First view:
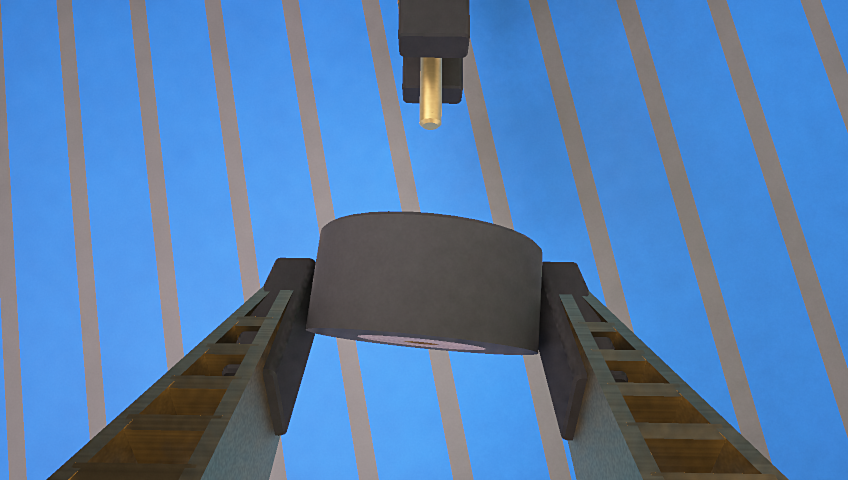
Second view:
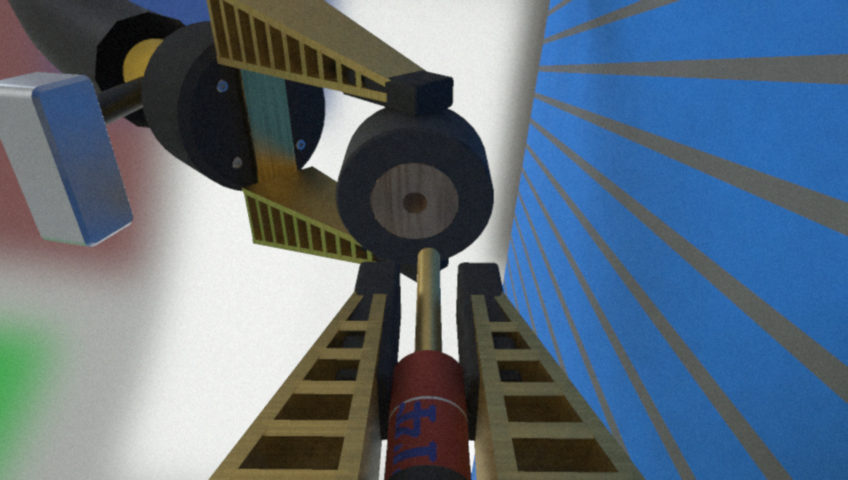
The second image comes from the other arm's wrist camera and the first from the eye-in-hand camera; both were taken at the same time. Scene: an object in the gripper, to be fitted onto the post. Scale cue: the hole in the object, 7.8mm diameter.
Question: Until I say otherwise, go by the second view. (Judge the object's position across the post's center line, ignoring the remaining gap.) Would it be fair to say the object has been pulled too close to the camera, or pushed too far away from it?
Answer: pushed
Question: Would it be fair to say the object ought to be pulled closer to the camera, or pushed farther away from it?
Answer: pulled
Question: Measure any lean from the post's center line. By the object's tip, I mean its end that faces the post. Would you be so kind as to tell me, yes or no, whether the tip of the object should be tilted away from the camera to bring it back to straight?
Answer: No
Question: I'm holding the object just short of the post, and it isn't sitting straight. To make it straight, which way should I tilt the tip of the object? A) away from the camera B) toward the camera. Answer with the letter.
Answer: B
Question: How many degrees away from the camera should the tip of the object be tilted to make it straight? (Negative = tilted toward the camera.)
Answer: -5°
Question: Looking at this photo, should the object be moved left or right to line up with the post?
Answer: It should be moved right.
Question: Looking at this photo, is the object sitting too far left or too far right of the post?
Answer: It's sitting too far left.
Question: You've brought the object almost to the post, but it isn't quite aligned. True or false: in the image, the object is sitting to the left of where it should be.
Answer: True
